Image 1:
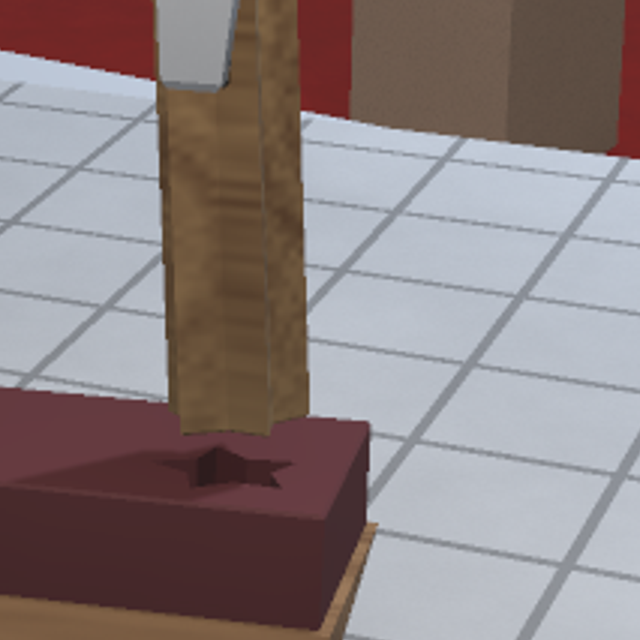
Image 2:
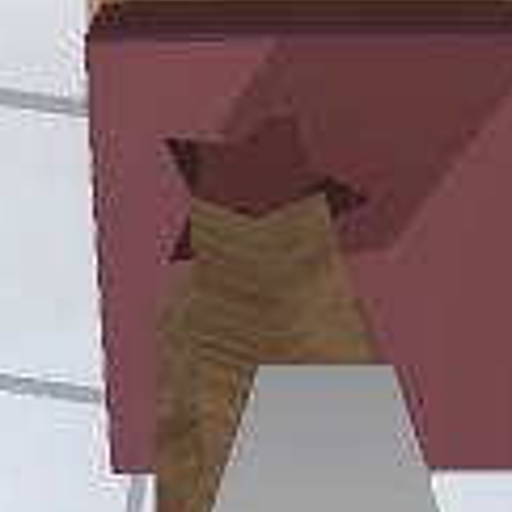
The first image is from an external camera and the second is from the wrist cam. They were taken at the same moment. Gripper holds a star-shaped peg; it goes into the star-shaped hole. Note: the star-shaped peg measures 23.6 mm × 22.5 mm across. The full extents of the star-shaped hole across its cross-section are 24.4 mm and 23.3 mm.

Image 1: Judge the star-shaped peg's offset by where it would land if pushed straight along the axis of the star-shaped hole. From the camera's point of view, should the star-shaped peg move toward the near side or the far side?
Toward the near side.
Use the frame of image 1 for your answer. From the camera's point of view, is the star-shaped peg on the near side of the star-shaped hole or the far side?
The far side.
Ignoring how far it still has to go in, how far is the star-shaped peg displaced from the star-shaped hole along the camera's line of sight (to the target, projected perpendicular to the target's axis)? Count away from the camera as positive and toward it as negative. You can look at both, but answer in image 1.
+6.7 mm
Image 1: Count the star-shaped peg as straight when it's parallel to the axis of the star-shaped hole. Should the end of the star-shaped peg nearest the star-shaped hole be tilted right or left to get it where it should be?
left
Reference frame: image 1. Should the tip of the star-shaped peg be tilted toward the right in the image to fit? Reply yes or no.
no
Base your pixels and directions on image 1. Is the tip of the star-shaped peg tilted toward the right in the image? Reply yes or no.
yes
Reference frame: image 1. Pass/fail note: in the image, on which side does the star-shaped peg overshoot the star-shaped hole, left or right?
Right
